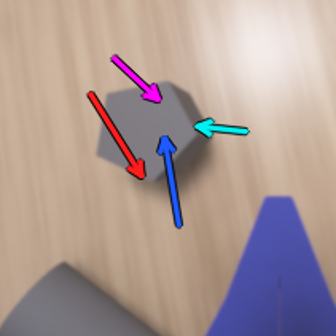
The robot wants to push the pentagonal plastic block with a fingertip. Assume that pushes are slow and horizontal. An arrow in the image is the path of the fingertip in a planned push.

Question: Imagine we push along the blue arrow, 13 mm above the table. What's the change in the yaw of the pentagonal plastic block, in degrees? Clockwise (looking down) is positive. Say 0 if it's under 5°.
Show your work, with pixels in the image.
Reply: The push goes from [179, 225] to [164, 138].
In the image, it goes mostly up.
The center of mass is at [159, 130]. Projected to the push's height, it's at [164, 131].
The push's line passes through the center of mass.
Pushing up, through the center of mass, slides it with almost no turn.
Answer: 0
